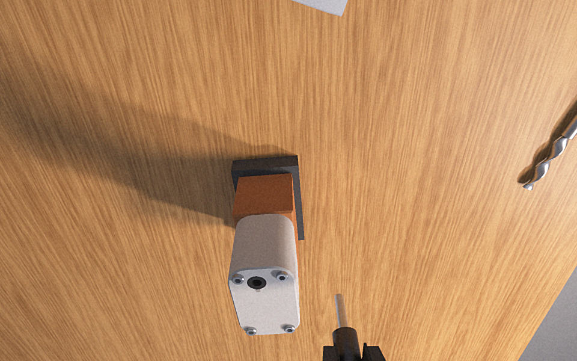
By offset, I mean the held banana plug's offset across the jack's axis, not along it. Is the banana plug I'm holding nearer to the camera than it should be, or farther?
It's farther than it should be.
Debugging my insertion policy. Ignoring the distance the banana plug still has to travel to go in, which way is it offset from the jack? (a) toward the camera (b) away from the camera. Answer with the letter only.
b
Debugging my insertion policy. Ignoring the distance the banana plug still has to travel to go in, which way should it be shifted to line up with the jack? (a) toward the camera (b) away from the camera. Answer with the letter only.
a
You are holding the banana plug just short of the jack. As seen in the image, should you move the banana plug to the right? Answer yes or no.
No
